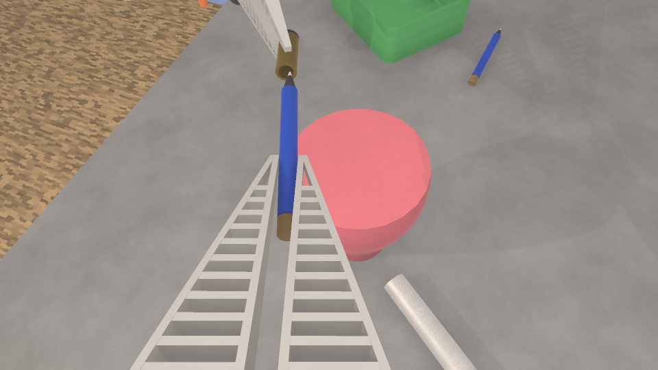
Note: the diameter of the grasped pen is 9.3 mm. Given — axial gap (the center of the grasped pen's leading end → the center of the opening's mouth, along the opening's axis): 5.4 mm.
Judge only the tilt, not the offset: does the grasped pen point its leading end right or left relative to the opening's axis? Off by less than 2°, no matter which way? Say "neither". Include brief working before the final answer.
Leading end at (289, 72)
50 mm back along its center line: (288, 140)
If it were straight, that would be at (284, 137)
The difference has a component of 4.6 px right
At about 1.98 px/mm, that's 4.6 / 1.98 = 2.3 mm
Its back end leans asin(2.3 / 50) = 3° that way, so its leading end points left
Answer: Left

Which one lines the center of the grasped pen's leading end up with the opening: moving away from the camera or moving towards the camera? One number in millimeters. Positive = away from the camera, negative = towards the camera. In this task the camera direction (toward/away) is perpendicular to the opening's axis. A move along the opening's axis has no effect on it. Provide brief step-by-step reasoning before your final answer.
Leading end at (289, 72), opening at (286, 72)
Gap along the axis ≈ 5.4 mm
Pushed straight in, it lands at (290, 66)
Its miss has a component of 6.5 px towards the camera
Scale that way ≈ 1.36 px/mm
Offset = 6.5 / 1.36 = 4.8 mm
Answer: 4.8

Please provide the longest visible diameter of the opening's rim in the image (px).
17 px

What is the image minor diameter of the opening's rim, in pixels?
13 px

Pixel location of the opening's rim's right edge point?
(294, 73)

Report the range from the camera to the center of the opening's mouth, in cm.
23.6 cm

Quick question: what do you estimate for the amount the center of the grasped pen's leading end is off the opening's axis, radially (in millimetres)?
5.3 mm
